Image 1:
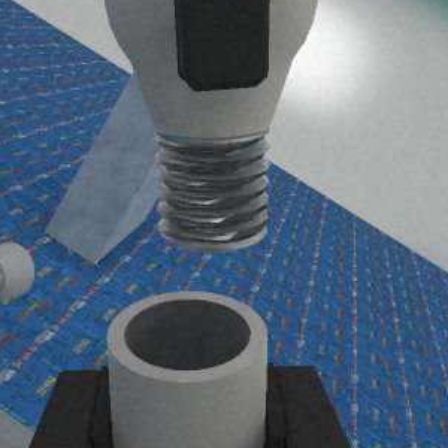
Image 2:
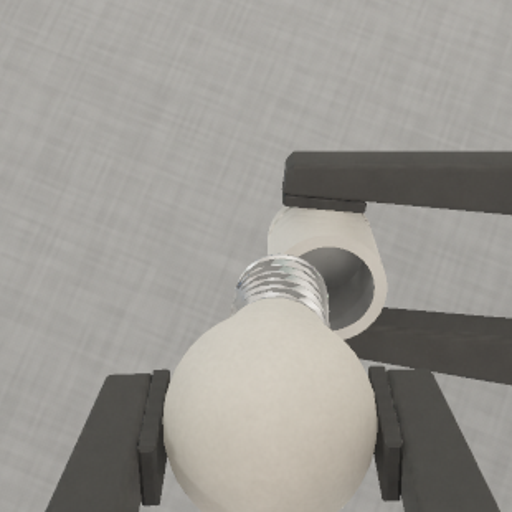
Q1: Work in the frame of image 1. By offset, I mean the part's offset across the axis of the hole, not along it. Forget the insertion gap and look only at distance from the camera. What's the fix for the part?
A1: Move it toward the camera.
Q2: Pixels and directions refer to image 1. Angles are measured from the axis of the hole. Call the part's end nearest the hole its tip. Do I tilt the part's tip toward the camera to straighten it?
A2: No.
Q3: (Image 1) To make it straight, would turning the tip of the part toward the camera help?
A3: No
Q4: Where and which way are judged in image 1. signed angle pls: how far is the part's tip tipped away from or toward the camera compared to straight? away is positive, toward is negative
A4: -3.8°
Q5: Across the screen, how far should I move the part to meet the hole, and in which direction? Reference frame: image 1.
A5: 3.8 mm to the left
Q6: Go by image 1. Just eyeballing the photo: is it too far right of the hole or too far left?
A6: It's too far right.
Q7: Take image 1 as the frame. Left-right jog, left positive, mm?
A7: 3.8 mm
